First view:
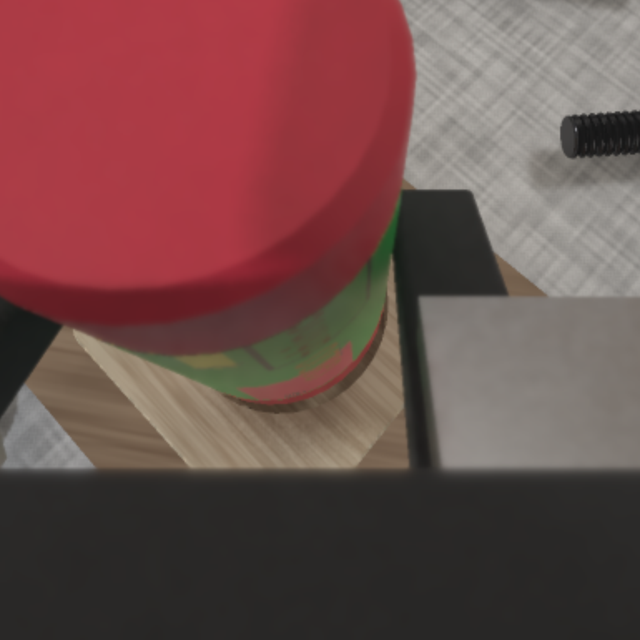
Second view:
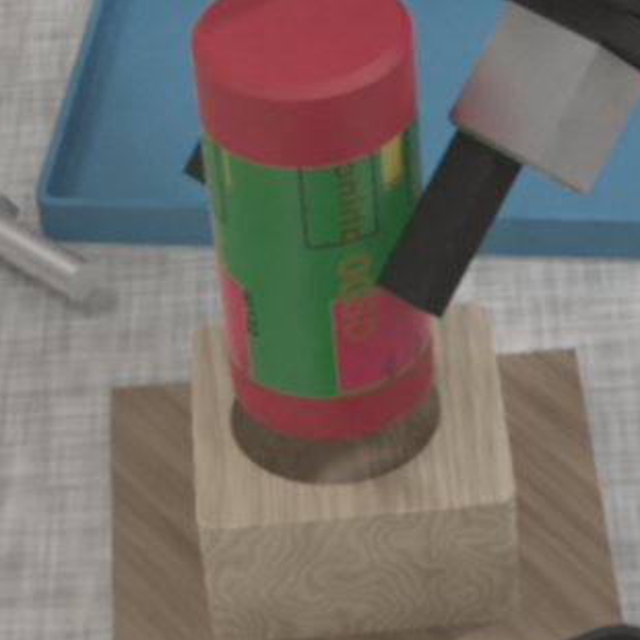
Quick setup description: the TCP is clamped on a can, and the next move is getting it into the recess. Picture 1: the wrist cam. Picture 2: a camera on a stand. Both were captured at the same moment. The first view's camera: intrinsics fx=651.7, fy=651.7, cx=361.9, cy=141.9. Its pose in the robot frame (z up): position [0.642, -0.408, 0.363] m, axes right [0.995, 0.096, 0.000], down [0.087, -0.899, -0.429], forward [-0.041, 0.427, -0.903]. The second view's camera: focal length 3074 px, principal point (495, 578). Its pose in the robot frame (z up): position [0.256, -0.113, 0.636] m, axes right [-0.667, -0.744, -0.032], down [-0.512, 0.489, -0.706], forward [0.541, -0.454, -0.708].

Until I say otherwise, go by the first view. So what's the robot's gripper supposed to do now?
It's lined up and straight, so push it straight in.
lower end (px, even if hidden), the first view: (280, 293)
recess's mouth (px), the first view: (285, 302)
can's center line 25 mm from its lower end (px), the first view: (262, 258)
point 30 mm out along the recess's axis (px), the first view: (265, 263)
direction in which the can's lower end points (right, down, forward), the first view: [0.00, 0.43, 0.90]
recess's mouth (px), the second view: (335, 413)
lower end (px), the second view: (333, 377)
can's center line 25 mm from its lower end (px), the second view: (324, 278)
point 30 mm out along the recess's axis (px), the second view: (324, 296)
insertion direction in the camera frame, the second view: [0.03, 0.71, 0.71]
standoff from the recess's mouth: 9.2 mm
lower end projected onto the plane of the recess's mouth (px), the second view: (336, 412)
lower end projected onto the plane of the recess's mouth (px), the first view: (285, 303)
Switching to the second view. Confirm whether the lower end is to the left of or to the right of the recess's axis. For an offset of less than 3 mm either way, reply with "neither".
neither
